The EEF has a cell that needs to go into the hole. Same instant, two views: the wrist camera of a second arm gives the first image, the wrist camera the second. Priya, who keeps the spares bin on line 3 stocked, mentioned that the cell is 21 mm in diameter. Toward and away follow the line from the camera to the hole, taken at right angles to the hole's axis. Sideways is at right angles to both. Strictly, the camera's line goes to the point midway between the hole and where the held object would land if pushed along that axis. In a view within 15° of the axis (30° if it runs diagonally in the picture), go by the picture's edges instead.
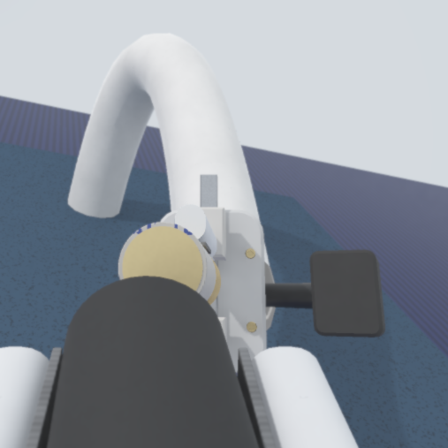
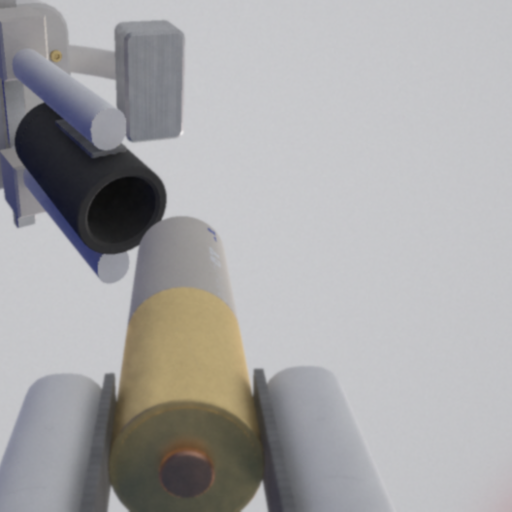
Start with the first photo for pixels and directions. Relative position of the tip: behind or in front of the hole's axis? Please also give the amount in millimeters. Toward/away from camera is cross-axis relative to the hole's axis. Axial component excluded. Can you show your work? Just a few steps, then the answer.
The first photo: tip at [162, 266], hole at [144, 347]
The second photo: tip at [181, 256], hole at [124, 211]
Let g be the gap along the axis, d the offset away from the first photo's camera, and s the offset to the right in the first photo
s ≈ 5.1 mm
In the first photo it looks 17.3 mm out along the axis: 0.55 g - 0.83 d + 0.04 s = 17.3
In the second photo it looks 2.7 mm across the axis (right is positive): -0.76 d + 0.66 s = 2.7
Solving: g = 32.4 mm, d = 0.9 mm
Answer: 0.9 mm behind
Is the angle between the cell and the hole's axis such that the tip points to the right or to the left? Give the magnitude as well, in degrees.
9° left
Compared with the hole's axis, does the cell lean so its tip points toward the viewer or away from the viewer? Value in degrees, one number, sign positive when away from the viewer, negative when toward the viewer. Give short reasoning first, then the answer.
Tip at [162, 266]
50 mm back along its center line: [184, 277]
If it were straight, that would be at [151, 196]
The difference has a component of 75.0 px away from the viewer
At about 2.96 px/mm, that's 75.0 / 2.96 = 25.3 mm
Its rear end leans asin(25.3 / 50) = 30° that way, so its tip points toward the viewer
Answer: -30
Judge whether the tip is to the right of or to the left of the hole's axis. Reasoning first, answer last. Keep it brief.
Tip at [162, 266], hole at [144, 347]
Gap along the axis ≈ 32.5 mm
Pushed straight in, it lands at [174, 348]
Its miss has a component of 29.0 px to the right
Scale that way ≈ 5.65 px/mm
Offset = 29.0 / 5.65 = 5.1 mm
Answer: Right
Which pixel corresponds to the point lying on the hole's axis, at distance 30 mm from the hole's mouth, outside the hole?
[139, 270]
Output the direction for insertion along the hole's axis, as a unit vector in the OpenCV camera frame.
[0.04, 0.23, -0.97]
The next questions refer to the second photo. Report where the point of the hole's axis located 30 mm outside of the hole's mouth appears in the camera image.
[176, 268]
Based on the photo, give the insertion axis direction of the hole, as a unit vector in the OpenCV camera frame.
[-0.52, -0.40, 0.76]
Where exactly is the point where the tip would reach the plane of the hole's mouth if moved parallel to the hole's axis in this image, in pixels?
[122, 196]
